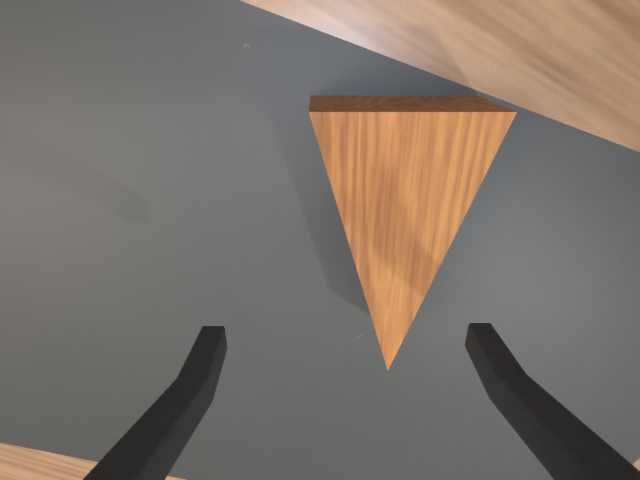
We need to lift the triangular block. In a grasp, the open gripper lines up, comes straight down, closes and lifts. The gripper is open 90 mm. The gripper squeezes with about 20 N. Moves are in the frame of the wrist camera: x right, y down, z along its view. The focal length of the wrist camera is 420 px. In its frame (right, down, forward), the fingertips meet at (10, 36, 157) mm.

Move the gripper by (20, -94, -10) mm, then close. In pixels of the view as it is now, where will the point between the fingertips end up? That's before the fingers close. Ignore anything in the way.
(405, 76)

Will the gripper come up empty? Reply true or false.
true
